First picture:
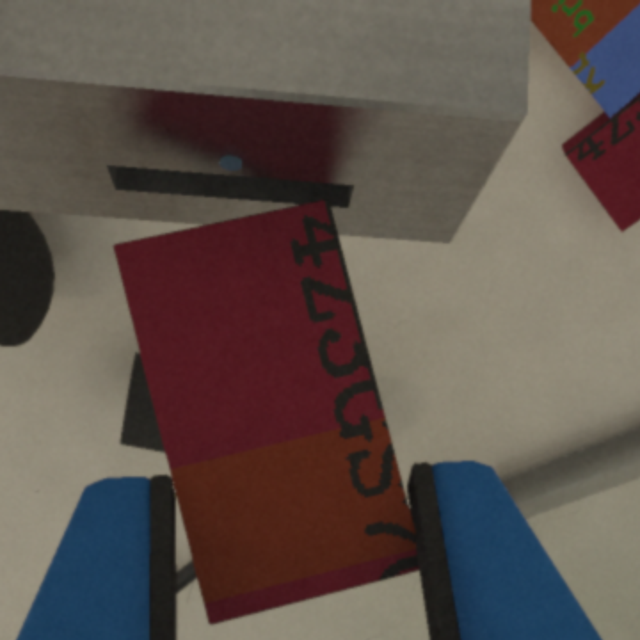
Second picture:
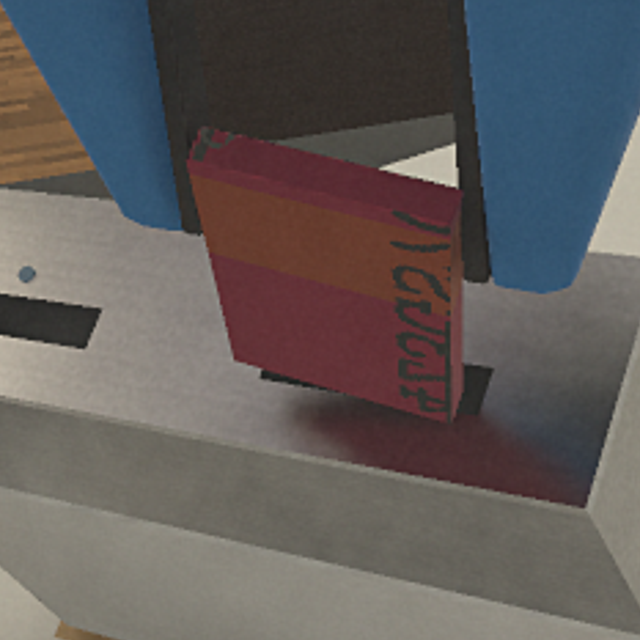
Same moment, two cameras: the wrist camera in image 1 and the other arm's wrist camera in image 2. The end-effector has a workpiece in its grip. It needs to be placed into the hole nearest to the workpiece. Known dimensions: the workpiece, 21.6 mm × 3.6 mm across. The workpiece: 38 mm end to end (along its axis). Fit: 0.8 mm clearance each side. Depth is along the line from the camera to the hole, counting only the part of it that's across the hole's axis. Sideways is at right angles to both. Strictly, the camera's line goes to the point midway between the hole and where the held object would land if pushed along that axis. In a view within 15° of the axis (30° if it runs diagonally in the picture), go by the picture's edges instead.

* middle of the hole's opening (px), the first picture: (232, 187)
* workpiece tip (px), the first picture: (222, 227)
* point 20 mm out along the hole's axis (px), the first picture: (223, 390)
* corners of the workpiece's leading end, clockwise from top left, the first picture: (112, 243), (328, 197), (325, 212), (118, 257)
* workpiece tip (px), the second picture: (346, 376)
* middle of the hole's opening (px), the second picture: (372, 373)
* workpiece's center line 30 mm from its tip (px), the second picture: (327, 223)
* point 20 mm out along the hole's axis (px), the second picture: (301, 267)
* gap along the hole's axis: 3.2 mm
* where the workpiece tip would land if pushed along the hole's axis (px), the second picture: (356, 392)
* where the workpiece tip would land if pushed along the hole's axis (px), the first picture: (224, 196)

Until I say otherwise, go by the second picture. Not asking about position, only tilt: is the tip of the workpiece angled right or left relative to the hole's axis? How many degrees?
left, 11°

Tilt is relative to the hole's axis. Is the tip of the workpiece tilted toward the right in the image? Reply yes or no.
no

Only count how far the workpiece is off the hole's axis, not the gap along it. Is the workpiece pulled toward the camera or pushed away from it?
pulled

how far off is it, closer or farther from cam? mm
closer, 0.8 mm

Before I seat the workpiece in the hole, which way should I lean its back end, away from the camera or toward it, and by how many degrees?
Away from the camera, by 12 degrees.

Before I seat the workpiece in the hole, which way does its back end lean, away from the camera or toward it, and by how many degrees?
Toward the camera, by 12 degrees.

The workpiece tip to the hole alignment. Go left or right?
right

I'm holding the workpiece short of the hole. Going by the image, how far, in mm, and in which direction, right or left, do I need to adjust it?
2.3 mm, right
